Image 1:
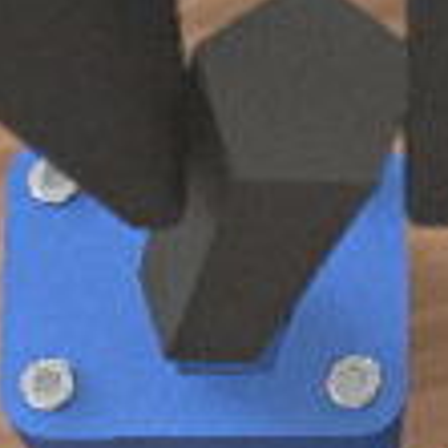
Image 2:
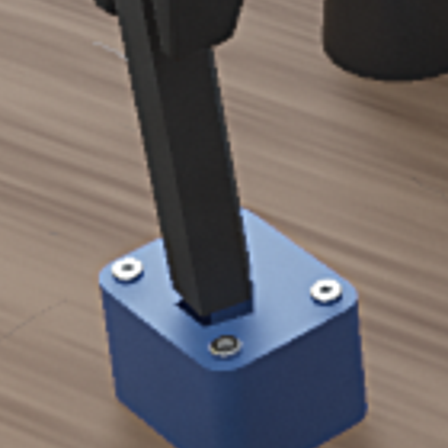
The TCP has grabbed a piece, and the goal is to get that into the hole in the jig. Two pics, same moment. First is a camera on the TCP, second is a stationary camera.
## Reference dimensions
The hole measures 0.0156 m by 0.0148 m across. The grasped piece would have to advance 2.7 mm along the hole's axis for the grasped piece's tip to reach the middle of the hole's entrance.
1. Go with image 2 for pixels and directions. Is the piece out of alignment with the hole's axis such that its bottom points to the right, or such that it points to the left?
right
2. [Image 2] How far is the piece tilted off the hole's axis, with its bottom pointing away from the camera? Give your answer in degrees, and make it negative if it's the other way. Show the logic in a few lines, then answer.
If it were straight, the piece would be seen about 54° from end-on
It's seen about 43° from end-on
Its rear end leans 54 - 43 = 11° nearer to the camera, so its bottom points further from the camera
=> 11
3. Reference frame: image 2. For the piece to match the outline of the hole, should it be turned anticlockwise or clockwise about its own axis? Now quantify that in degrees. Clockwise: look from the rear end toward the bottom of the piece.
0°
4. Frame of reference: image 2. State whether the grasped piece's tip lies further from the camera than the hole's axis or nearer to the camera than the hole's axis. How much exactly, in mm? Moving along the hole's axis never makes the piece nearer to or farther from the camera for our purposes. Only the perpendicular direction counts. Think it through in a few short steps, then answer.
Image 2: bottom at (215, 283), hole at (218, 300)
Image 1: bottom at (211, 300), hole at (226, 313)
Let g be the gap along the axis, d the offset away from image 2's camera, and s the offset to the right in image 2
s ≈ -0.2 mm
In image 2 it looks 3.1 mm out along the axis: 0.8 g + 0.6 d = 3.1
In image 1 it looks -1.3 mm across the axis (right is positive): -0.75 d + 0.66 s = -1.3
Solving: g = 2.7 mm, d = 1.6 mm
=> further, 1.6 mm
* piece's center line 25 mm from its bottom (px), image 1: (232, 253)
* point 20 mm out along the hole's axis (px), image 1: (215, 250)
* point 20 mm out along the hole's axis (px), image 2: (207, 211)
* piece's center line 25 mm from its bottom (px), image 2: (198, 190)
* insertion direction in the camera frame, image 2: [0.03, 0.87, 0.49]
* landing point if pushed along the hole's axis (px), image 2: (216, 295)
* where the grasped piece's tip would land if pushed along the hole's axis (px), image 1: (213, 308)
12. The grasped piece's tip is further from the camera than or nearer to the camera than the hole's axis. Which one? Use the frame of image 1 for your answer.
further
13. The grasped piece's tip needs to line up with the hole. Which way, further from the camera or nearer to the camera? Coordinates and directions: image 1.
nearer
